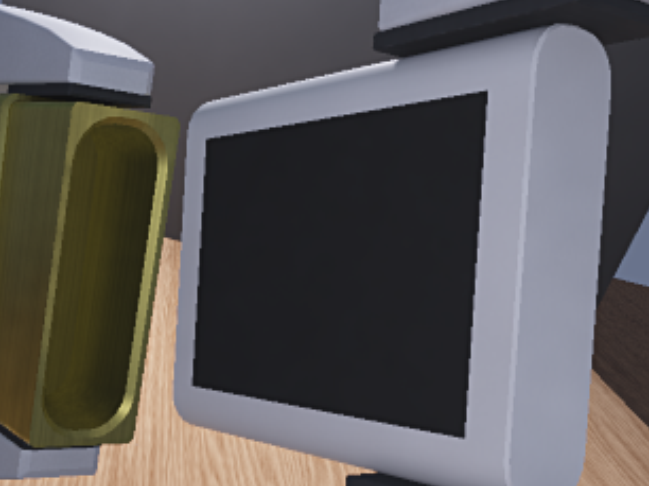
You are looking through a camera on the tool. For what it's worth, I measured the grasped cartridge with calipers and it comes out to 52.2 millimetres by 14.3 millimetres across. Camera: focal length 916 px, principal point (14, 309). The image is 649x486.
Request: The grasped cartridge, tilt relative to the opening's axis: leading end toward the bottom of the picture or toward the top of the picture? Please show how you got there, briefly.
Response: Leading end at (213, 265)
50 mm back along its center line: (504, 268)
If it were straight, that would be at (491, 334)
The difference has a component of 66.3 px toward the top of the picture
At about 8.86 px/mm, that's 66.3 / 8.86 = 7.5 mm
Its tail end leans asin(7.5 / 50) = 9° that way, so its leading end points toward the bottom of the picture
Final answer: down
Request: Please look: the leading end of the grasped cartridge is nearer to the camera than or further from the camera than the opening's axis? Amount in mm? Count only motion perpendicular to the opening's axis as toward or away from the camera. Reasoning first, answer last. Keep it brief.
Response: Leading end at (213, 265), opening at (104, 282)
Gap along the axis ≈ 19.0 mm
Pushed straight in, it lands at (146, 248)
Its miss has a component of 30.4 px further from the camera
Scale that way ≈ 4.62 px/mm
Offset = 30.4 / 4.62 = 6.6 mm
Final answer: further, 6.6 mm
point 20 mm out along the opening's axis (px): (172, 304)
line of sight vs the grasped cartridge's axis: 40°
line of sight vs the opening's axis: 34°
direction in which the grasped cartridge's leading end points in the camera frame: [-0.47, -0.05, 0.88]
